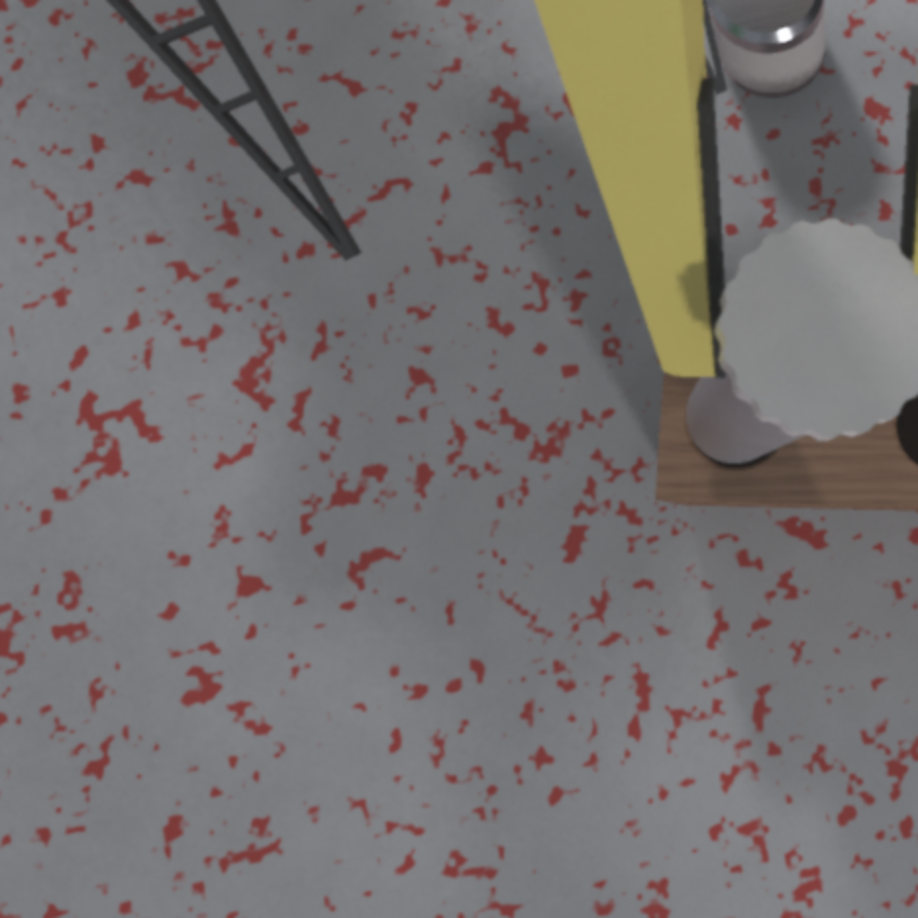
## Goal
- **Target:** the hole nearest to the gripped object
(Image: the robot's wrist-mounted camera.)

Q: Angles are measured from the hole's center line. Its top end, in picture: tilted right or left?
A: right
